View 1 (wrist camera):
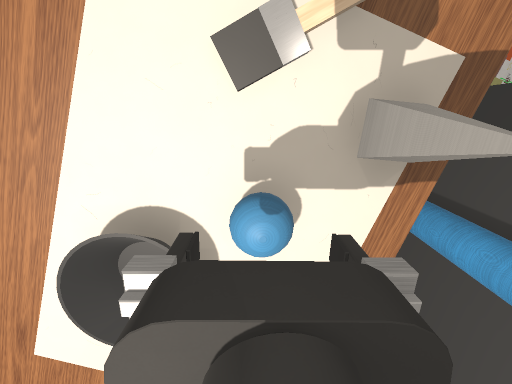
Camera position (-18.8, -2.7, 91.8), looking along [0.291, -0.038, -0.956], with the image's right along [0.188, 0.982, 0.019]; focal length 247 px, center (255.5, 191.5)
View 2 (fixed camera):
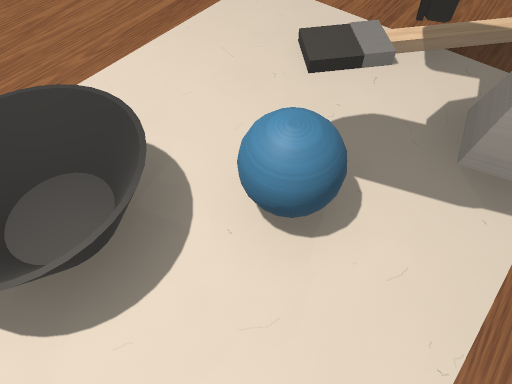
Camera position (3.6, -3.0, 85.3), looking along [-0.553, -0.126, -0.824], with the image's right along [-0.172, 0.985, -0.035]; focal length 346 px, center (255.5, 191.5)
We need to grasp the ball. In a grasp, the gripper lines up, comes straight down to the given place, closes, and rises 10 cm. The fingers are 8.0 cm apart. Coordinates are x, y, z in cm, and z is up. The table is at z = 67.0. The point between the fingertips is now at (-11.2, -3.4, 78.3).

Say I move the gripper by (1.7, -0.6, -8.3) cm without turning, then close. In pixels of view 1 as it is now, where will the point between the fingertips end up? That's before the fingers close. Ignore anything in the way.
(257, 218)

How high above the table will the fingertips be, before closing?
2.9 cm

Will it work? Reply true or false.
true
